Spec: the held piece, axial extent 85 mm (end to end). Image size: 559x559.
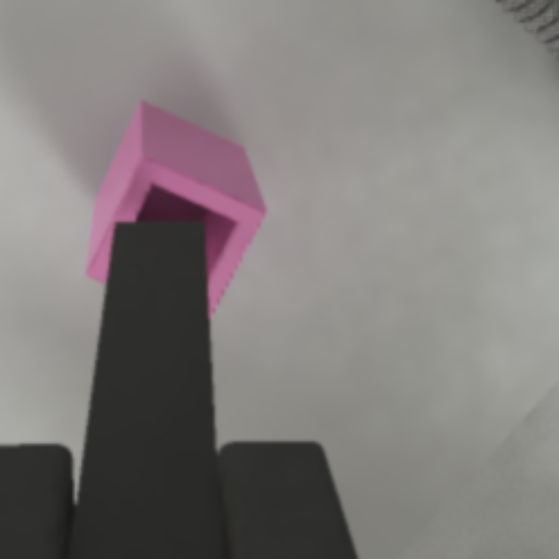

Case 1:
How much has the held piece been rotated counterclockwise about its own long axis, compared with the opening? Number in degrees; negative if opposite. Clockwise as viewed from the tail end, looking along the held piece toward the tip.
26
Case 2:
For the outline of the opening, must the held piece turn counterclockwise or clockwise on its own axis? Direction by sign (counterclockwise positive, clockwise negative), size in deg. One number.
-26
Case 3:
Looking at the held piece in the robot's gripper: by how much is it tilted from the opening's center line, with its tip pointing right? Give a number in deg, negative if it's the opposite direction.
2
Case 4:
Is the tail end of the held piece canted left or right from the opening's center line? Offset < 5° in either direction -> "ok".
ok
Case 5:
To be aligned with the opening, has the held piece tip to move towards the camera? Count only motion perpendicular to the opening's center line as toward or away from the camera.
No
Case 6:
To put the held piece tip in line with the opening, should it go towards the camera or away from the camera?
Away
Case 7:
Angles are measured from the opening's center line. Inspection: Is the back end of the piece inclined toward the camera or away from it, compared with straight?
The back end is inclined 4° away from the camera.
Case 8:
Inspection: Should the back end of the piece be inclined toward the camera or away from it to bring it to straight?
The back end should be inclined 4° toward the camera.
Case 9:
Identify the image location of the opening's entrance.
(175, 244)
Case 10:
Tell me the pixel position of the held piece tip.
(159, 263)
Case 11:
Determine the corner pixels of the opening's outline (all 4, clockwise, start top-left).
(152, 184), (237, 222), (196, 302), (113, 266)
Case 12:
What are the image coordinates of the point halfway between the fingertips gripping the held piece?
(146, 532)
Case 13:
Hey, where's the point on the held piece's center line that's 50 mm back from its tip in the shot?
(151, 469)
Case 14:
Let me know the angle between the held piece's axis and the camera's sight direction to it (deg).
24°
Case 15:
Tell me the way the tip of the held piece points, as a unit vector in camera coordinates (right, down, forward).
[0.05, -0.51, 0.86]
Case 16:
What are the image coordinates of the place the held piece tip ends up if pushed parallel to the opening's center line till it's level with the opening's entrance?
(158, 233)
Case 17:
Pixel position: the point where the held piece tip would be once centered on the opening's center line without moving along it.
(178, 275)
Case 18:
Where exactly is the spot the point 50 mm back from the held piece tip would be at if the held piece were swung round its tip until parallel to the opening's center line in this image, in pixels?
(169, 436)
